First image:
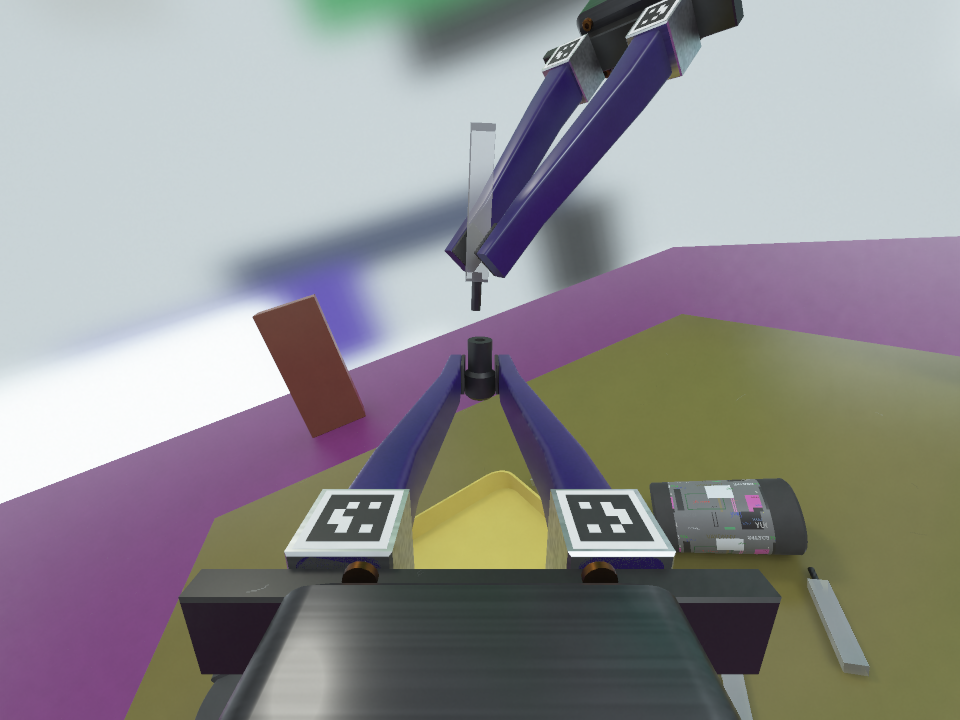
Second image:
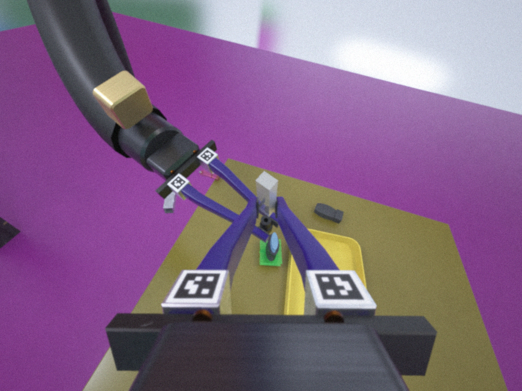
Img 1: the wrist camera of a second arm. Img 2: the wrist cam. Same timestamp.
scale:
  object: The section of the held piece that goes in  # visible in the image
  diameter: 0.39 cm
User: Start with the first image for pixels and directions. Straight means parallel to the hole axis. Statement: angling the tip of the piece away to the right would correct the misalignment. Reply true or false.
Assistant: true
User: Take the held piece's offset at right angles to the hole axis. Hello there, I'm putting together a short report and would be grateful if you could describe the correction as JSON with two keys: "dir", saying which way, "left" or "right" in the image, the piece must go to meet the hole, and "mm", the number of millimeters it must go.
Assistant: {"dir": "right", "mm": 1.8}
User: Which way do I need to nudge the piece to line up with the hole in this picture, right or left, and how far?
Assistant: Right, 1.8 mm
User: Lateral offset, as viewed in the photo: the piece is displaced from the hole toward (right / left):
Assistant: Left
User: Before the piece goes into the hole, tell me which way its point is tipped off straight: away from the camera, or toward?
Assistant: Toward
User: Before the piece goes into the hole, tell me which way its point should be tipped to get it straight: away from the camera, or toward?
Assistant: Away
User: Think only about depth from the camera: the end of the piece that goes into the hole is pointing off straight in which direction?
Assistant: Toward the camera
